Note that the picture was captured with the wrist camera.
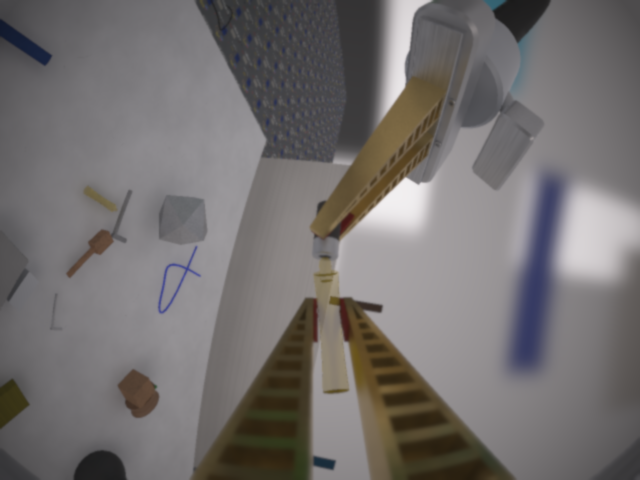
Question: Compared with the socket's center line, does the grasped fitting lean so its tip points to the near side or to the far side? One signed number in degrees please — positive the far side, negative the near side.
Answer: 0
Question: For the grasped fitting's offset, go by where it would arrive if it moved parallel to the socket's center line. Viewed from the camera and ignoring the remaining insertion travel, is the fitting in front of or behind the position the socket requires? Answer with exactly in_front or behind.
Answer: in_front
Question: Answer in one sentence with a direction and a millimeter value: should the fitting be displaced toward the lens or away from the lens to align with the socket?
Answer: It should be displaced 6.6 mm away from the lens.
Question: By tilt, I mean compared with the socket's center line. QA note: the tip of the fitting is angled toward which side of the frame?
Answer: Left
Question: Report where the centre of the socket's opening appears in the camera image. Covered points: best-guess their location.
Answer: [324, 257]
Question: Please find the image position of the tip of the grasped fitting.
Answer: [324, 258]
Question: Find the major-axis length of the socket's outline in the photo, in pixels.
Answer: 13
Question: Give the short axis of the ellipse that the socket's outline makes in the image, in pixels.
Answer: 4
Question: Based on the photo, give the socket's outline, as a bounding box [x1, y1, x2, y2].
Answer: [318, 254, 331, 259]
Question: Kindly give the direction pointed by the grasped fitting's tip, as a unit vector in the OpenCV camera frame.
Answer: [-0.08, -0.93, 0.37]
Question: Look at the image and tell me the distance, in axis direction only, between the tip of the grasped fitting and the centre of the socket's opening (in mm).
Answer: 2.8
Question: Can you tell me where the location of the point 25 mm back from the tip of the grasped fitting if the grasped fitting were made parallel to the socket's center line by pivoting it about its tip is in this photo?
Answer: [318, 322]
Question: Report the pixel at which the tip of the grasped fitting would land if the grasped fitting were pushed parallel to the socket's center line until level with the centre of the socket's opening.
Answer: [325, 251]
